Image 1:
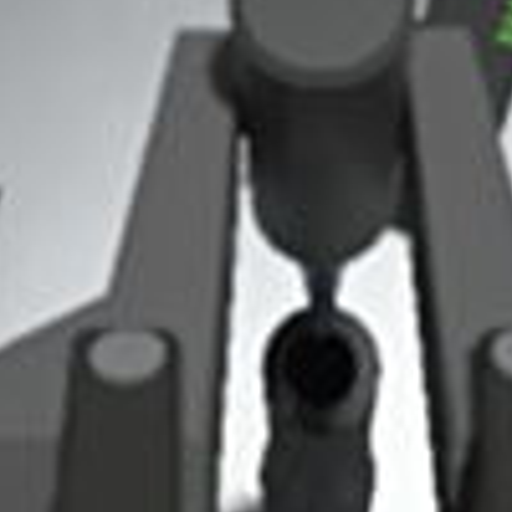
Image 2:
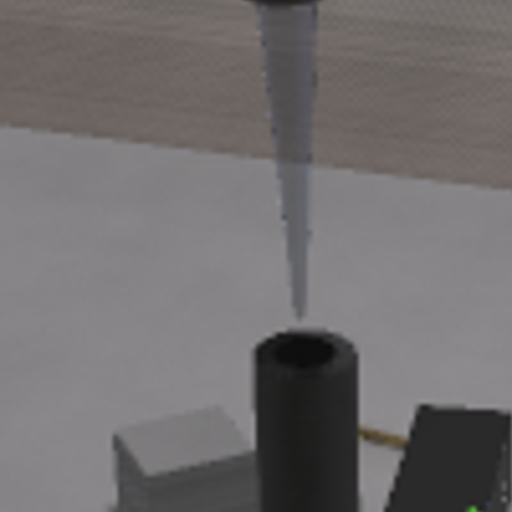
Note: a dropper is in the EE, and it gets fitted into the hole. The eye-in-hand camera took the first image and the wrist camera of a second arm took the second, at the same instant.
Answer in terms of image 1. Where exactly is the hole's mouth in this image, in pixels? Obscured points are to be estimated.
[321, 367]
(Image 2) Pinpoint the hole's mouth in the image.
[304, 352]
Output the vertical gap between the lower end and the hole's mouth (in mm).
4.2 mm
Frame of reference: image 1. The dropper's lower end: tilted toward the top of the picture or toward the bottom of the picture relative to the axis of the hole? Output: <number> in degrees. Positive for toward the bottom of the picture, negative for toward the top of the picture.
+1
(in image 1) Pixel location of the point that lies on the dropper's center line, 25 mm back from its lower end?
[322, 269]
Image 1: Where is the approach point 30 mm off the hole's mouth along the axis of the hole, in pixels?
[323, 306]
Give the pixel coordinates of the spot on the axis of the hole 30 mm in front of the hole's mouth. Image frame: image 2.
[299, 165]
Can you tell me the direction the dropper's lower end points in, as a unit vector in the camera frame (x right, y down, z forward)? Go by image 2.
[0.03, 0.89, 0.46]
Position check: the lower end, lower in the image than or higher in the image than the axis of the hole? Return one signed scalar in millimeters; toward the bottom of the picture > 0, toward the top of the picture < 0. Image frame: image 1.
-3.5
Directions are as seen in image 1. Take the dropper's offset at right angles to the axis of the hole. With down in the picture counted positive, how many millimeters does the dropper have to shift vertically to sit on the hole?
3.5 mm
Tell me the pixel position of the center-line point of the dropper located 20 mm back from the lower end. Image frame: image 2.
[294, 191]
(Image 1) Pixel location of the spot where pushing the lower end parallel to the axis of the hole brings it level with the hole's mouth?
[321, 337]
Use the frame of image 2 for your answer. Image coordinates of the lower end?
[300, 316]
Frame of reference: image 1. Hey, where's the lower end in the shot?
[322, 329]
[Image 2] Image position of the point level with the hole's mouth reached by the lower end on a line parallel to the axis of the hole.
[300, 341]
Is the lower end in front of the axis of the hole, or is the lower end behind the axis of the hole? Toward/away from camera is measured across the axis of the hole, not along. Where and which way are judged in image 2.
behind
